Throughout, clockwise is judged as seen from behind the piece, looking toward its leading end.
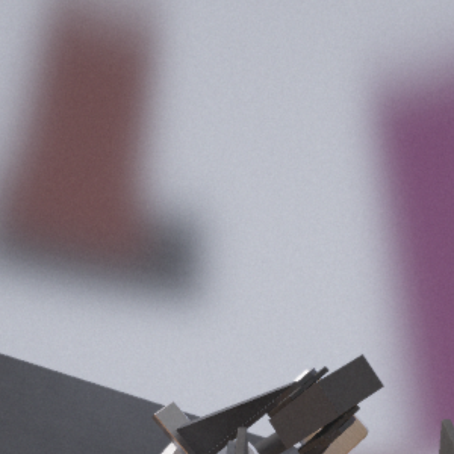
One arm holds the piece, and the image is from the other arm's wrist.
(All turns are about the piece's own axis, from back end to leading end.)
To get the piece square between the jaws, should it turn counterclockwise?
No
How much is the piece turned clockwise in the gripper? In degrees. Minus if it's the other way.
-7.3
